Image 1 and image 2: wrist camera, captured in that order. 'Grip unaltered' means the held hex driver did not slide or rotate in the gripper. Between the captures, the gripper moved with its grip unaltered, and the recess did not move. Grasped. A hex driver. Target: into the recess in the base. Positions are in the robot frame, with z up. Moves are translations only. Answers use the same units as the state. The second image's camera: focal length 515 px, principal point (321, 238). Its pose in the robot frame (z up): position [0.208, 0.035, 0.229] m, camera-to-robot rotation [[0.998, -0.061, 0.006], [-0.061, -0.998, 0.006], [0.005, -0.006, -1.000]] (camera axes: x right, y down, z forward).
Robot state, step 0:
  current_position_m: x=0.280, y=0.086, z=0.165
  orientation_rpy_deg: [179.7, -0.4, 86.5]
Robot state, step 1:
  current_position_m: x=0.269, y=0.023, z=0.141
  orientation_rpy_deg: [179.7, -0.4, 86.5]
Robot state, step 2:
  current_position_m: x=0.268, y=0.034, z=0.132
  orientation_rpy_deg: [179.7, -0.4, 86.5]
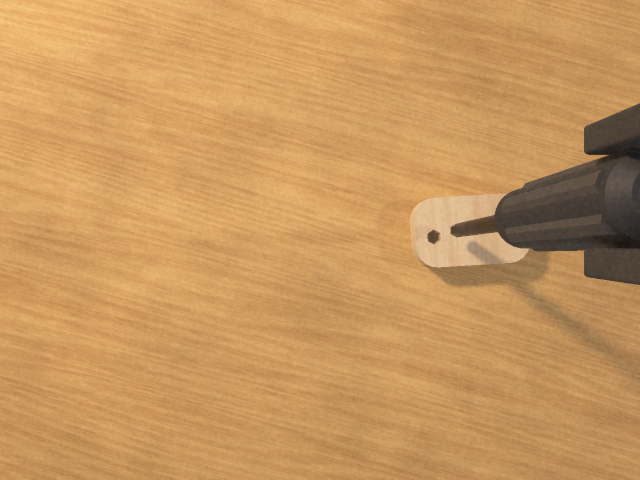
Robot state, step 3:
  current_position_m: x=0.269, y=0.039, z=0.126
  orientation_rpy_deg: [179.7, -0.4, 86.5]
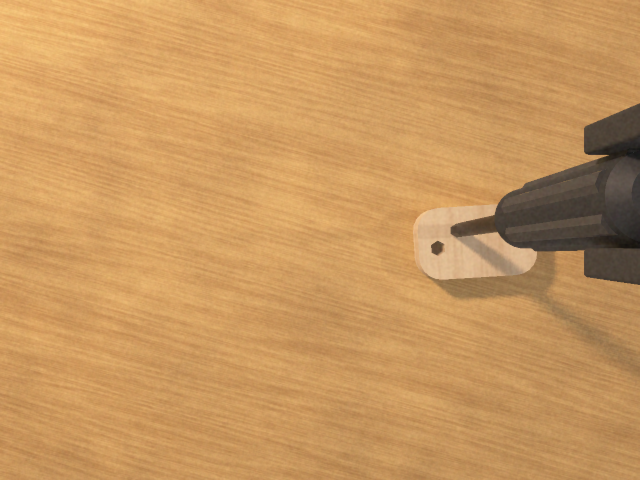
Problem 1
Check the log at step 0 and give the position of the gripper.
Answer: x=0.280, y=0.086, z=0.165
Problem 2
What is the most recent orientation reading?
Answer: [179.7, -0.4, 86.5]
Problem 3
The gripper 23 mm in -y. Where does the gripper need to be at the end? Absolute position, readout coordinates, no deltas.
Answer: x=0.269, y=0.016, z=0.126
